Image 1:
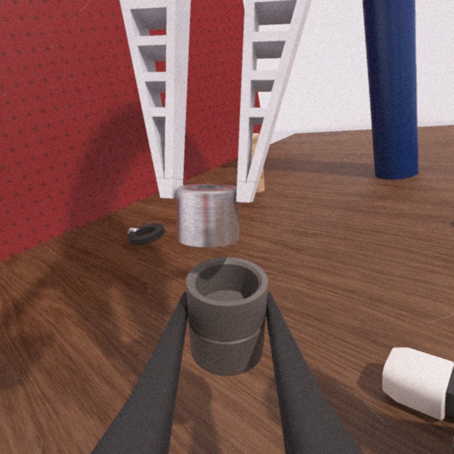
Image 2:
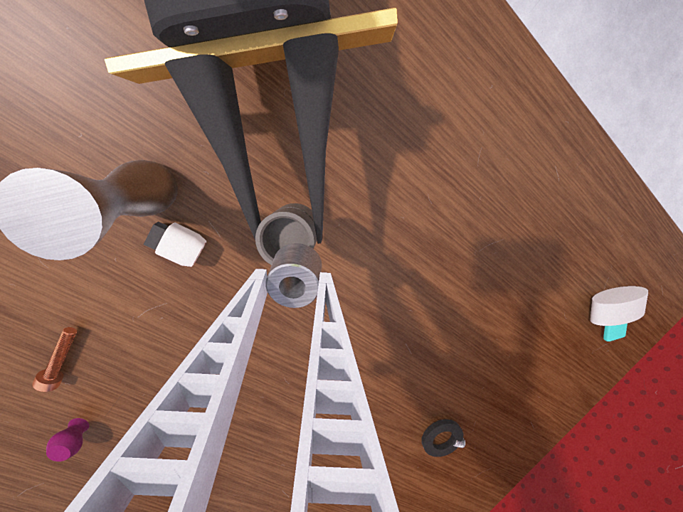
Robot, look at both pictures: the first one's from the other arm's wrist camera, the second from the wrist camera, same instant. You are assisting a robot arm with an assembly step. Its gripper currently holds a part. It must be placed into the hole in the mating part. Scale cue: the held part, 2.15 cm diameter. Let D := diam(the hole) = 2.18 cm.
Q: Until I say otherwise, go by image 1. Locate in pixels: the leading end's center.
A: [208, 237]

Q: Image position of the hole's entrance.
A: [226, 279]

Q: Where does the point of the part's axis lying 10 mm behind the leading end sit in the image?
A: [208, 209]

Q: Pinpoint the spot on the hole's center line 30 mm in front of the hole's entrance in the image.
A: [226, 197]

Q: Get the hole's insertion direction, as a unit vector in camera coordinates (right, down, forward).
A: [0.00, 0.89, 0.45]

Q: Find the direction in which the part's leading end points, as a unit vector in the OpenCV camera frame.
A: [-0.01, 0.97, 0.24]

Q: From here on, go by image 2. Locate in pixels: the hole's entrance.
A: [284, 241]

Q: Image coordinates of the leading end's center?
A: [297, 264]

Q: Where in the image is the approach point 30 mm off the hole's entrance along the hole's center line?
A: [269, 260]

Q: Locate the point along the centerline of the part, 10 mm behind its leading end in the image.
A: [294, 276]

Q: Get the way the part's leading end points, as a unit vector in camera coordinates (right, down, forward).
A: [0.00, -0.49, 0.87]

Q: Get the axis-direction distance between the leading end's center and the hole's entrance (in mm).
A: 11.0

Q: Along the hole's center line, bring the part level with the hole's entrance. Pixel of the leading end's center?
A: [301, 257]

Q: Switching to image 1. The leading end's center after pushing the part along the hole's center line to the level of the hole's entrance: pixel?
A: [209, 264]

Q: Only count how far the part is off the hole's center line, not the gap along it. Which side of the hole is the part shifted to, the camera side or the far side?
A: The far side, 9.2 mm.

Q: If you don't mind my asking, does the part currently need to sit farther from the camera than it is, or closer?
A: closer

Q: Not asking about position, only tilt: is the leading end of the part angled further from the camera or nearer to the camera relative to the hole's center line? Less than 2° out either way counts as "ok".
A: Nearer

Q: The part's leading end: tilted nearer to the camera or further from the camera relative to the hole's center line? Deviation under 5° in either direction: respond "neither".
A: Nearer

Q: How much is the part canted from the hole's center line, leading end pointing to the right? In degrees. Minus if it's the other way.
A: -0.8

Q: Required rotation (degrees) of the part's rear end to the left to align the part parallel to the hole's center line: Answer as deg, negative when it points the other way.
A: 0.8

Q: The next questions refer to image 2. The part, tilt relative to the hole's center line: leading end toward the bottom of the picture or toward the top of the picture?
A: Up
